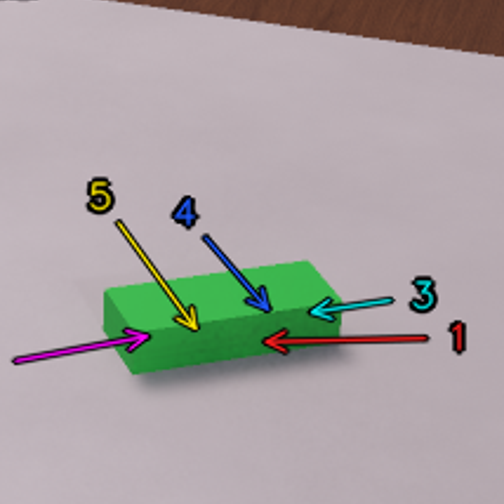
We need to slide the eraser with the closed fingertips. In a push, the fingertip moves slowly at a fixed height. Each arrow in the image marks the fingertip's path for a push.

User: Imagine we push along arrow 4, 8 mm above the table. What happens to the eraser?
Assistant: It slides, and turns clockwise by about 35° (seen from above).
